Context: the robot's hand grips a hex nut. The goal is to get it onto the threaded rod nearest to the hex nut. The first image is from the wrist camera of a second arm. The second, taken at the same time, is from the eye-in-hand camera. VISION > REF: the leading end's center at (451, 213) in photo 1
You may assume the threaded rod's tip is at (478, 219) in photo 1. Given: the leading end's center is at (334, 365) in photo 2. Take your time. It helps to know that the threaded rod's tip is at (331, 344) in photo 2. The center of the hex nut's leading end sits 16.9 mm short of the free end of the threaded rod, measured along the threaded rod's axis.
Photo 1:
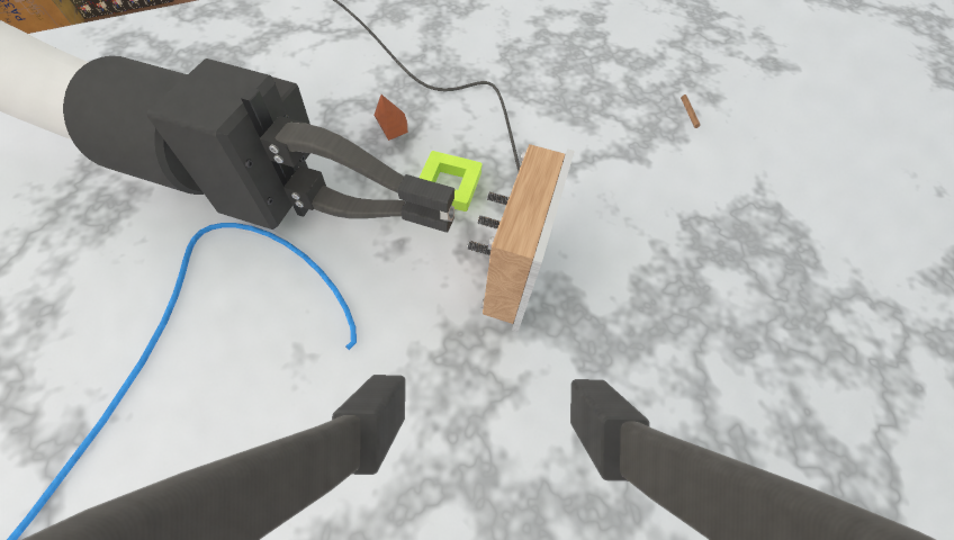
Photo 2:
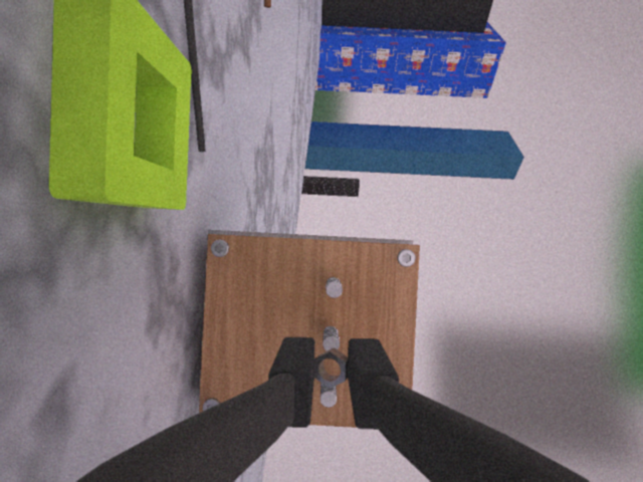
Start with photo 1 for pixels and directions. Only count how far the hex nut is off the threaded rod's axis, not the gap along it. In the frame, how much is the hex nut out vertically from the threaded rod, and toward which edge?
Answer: 1 mm, toward the bottom edge

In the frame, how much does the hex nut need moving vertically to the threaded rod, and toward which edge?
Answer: 1 mm, toward the top edge

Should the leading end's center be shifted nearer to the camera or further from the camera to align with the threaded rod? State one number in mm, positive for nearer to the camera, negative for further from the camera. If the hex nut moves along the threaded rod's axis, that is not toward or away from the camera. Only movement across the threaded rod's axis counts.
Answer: -2

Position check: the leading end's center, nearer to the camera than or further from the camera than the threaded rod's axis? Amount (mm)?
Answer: Nearer, 2 mm

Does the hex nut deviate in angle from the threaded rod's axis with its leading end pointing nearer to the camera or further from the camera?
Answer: Nearer

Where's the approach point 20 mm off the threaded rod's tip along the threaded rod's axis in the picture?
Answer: (447, 210)

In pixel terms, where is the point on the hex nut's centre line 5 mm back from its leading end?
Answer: (444, 212)

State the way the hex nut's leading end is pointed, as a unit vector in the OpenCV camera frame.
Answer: [0.92, 0.13, -0.36]

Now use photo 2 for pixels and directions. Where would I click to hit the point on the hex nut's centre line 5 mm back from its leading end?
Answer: (329, 369)

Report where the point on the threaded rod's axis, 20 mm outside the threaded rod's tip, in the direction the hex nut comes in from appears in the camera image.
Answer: (332, 362)

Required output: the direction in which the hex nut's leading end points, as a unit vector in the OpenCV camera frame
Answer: [0.30, 0.01, 0.95]

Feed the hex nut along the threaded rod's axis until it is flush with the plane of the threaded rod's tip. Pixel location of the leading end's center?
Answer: (333, 349)

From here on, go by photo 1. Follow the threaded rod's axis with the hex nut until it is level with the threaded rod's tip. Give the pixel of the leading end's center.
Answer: (477, 220)

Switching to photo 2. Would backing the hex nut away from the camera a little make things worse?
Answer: Yes

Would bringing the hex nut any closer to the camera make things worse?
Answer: No
